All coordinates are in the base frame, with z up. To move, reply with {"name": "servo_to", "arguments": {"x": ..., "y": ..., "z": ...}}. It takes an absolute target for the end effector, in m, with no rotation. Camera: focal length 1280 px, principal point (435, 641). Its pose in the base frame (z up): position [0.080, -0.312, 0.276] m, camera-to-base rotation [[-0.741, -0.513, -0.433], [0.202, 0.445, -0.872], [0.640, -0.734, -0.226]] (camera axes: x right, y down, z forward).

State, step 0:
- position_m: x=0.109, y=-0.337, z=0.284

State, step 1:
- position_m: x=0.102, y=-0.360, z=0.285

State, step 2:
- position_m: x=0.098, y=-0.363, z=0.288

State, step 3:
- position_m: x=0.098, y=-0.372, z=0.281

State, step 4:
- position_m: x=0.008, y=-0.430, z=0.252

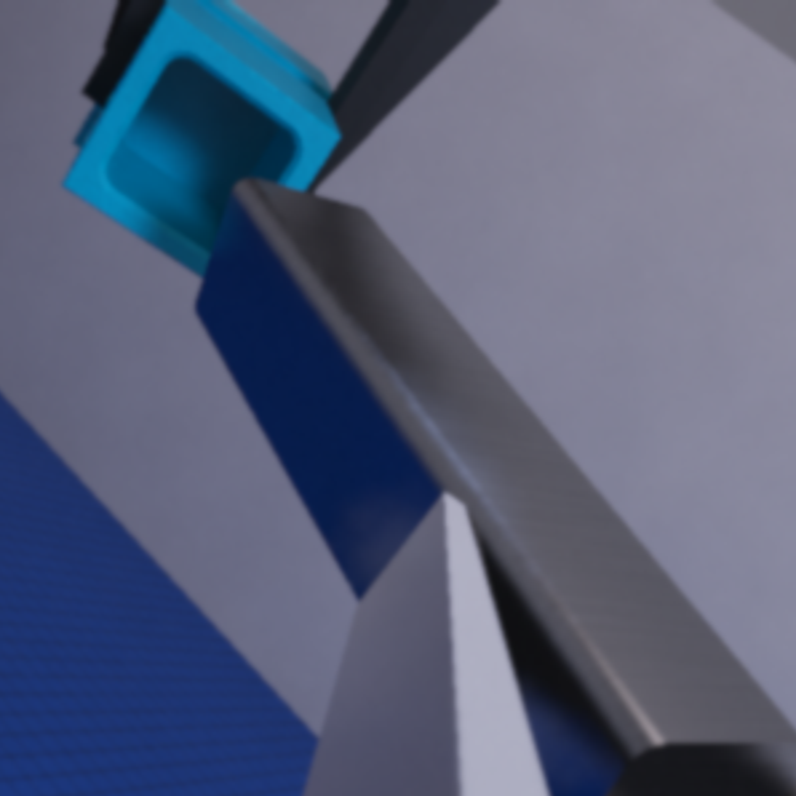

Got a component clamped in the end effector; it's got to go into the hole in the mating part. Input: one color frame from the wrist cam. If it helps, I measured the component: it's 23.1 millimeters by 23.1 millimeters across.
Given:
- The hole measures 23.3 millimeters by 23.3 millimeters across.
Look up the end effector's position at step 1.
x=0.102, y=-0.360, z=0.285
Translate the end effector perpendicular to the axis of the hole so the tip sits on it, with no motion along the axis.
{"name": "servo_to", "arguments": {"x": 0.024, "y": -0.430, "z": 0.253}}
